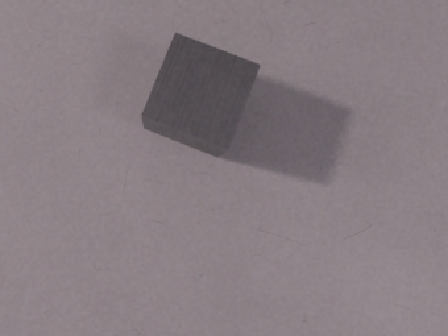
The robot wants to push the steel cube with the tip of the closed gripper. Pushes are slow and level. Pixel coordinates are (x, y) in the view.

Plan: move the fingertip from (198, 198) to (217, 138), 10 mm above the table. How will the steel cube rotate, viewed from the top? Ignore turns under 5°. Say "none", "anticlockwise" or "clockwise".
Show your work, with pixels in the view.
In the view, it goes mostly up.
The center of mass is at (197, 99). Projected to the push's height, it's at (196, 103).
The push's line passes right of the center of mass.
Pushing up, right of the center of mass, turns it counterclockwise.
Answer: anticlockwise
